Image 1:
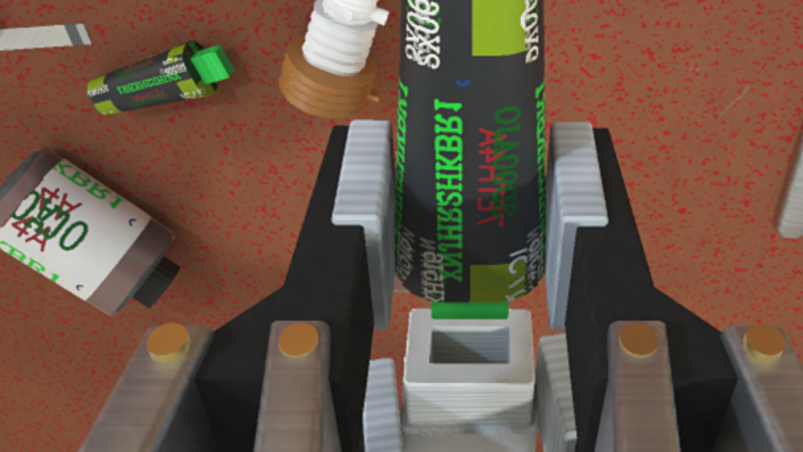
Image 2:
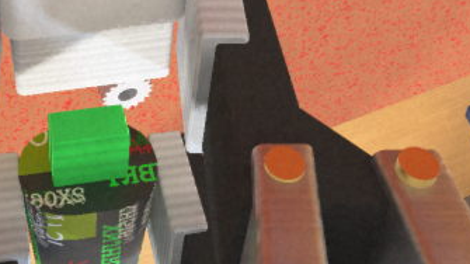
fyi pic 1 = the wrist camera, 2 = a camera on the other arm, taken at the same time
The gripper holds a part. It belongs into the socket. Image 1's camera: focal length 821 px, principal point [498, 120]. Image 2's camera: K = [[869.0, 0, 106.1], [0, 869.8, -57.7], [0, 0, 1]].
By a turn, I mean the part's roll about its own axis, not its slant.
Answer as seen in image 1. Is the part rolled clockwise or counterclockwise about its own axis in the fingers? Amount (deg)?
0 degrees
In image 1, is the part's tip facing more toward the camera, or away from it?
away
